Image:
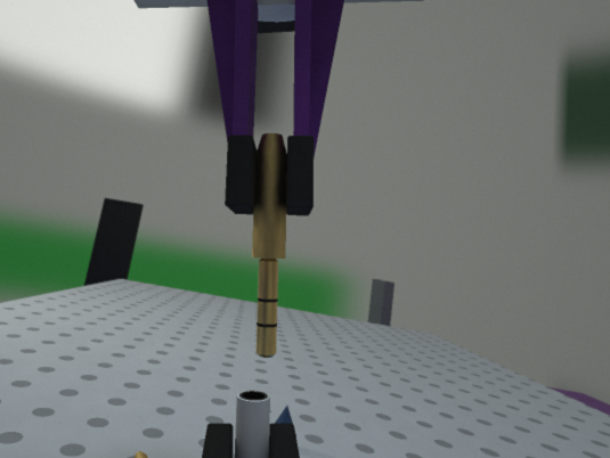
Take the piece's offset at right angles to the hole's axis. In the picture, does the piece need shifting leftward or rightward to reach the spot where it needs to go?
It needs shifting leftward.

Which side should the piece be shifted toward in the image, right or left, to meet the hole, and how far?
Left, 4 mm

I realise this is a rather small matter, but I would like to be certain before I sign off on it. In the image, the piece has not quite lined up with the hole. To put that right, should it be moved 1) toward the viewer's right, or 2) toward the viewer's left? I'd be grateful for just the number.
2

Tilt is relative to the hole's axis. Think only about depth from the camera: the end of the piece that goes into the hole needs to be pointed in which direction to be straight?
Toward the camera

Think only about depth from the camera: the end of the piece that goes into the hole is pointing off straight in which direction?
Away from the camera

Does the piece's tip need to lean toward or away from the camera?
It needs to lean toward the camera.
